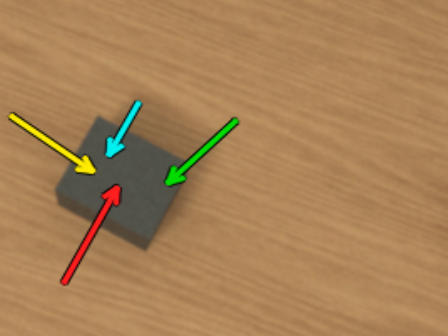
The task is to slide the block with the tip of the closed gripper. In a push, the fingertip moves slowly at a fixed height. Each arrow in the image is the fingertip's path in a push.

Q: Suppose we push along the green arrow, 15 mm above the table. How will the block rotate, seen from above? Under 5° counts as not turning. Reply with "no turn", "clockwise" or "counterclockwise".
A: clockwise
